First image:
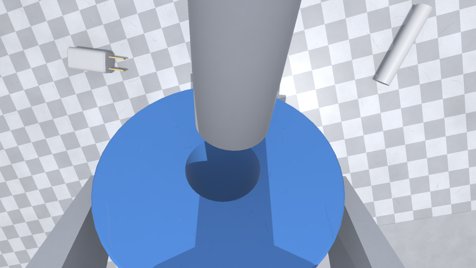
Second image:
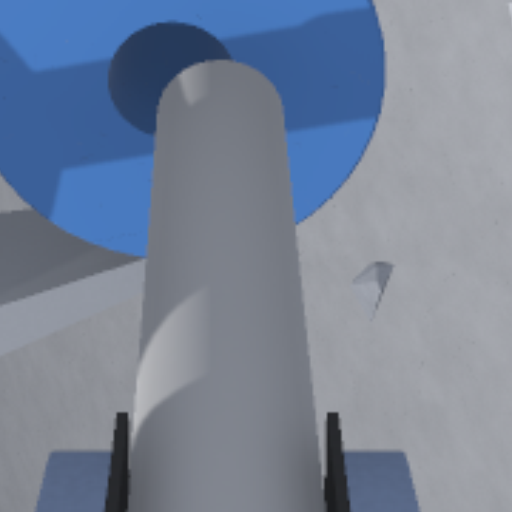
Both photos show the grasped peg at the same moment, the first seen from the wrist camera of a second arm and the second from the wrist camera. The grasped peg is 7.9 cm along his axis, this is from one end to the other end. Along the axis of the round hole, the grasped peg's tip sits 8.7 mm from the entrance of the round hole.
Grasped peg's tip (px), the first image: (232, 120)
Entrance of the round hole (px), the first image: (223, 167)
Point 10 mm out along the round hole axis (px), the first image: (223, 139)
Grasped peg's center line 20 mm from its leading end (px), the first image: (240, 33)
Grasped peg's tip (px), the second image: (220, 116)
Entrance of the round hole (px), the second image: (172, 80)
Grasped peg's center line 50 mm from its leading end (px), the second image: (224, 402)
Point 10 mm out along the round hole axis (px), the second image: (169, 117)
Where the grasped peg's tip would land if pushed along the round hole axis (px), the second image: (220, 85)
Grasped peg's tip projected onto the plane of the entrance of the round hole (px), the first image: (231, 145)
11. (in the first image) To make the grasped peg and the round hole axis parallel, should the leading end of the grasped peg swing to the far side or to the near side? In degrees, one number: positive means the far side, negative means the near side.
0
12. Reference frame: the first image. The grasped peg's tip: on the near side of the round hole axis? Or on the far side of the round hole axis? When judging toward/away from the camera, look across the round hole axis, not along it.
Far side
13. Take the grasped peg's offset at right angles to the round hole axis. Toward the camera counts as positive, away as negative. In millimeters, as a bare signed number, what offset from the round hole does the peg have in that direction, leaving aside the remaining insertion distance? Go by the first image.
-6
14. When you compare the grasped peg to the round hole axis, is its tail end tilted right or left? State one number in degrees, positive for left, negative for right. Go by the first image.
-2
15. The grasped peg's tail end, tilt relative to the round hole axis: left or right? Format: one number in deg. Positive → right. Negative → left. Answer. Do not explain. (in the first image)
2
